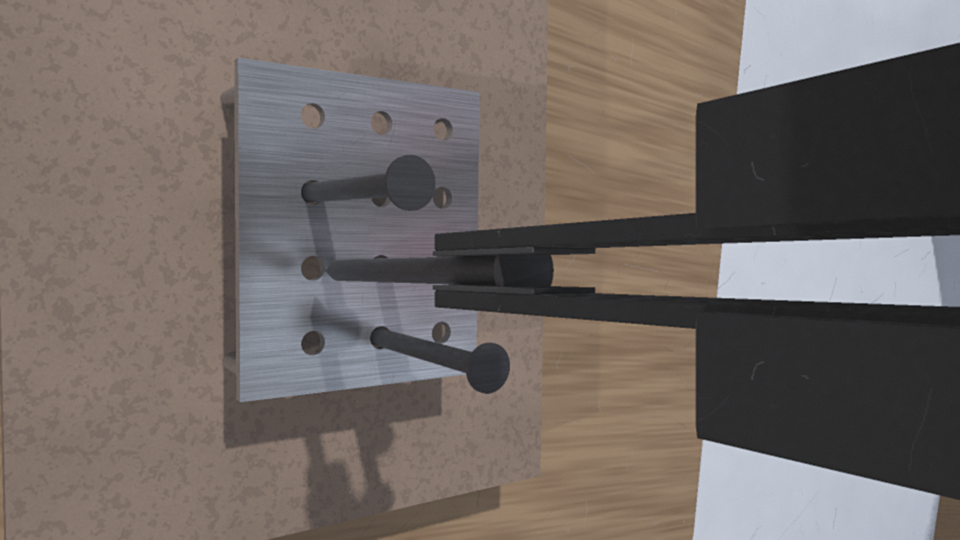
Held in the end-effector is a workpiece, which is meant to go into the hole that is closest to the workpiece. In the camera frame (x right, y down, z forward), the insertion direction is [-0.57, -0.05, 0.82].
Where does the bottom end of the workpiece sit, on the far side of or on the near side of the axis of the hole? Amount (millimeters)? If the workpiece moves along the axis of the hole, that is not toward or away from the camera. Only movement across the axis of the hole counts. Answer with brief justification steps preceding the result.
Leading end at (326, 270), hole at (313, 268)
Gap along the axis ≈ 11.3 mm
Pushed straight in, it lands at (309, 268)
Its miss has a component of 3.8 px to the near side
Scale that way ≈ 3.65 px/mm
Offset = 3.8 / 3.65 = 1.0 mm
Answer: near side, 1.0 mm
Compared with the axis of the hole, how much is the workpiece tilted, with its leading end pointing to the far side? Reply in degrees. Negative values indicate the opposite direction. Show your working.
If it were straight, the workpiece would be seen about 23° from end-on
It's seen about 22° from end-on
Its rear end leans 23 - 22 = 1° to the near side, so its leading end points to the far side
Answer: 1
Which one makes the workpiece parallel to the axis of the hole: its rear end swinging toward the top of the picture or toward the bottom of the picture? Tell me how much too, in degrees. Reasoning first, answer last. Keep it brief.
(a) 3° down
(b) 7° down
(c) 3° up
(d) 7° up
Leading end at (326, 270)
50 mm back along its center line: (428, 270)
If it were straight, that would be at (428, 283)
The difference has a component of 13.2 px toward the top of the picture
At about 5.21 px/mm, that's 13.2 / 5.21 = 2.5 mm
Its rear end leans asin(2.5 / 50) = 3° that way, so its leading end points toward the bottom of the picture
Answer: a
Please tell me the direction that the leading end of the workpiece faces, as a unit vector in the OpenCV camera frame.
[-0.57, 0.00, 0.82]
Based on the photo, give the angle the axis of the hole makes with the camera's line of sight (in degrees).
22°
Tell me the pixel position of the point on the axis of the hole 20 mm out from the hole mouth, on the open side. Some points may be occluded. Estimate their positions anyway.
(344, 272)
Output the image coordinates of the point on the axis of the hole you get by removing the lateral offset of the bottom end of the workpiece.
(330, 270)
